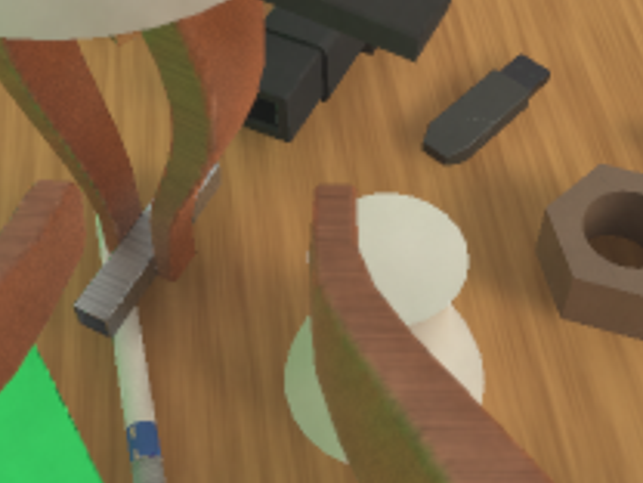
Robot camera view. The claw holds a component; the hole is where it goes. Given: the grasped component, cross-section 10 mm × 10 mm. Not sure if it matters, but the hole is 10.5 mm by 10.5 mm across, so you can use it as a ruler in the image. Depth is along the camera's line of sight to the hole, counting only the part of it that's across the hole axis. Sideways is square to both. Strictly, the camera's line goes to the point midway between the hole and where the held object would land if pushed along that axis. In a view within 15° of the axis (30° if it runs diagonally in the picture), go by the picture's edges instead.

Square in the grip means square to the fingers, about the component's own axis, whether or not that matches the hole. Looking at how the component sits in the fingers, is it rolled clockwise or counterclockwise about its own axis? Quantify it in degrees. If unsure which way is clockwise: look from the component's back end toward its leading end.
Unclear from this view: somewhere between 13° clockwise and 25° counterclockwise. I'd look again from closer, or from another side.
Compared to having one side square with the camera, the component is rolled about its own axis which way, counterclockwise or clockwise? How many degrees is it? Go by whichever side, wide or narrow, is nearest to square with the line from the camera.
Can't tell exactly from this view: somewhere between 0° and 38° counterclockwise. I'd look again from closer, or from another side.
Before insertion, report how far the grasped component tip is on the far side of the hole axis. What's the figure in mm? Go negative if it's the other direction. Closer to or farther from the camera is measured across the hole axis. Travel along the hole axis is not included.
2
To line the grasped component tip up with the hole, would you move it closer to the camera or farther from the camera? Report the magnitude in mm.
Closer, 2 mm
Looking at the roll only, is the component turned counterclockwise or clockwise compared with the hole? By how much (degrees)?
Can't tell exactly from this view: somewhere between 30° clockwise and 7° counterclockwise. I'd look again from closer, or from another side.
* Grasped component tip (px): (205, 167)
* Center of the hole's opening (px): (259, 112)
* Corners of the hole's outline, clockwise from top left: (241, 93), (273, 105), (276, 129), (245, 118)
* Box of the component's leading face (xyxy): [188, 149, 221, 185]
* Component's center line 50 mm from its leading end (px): (103, 307)
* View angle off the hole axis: 56°
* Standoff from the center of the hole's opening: 24 mm
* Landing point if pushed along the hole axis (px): (248, 108)
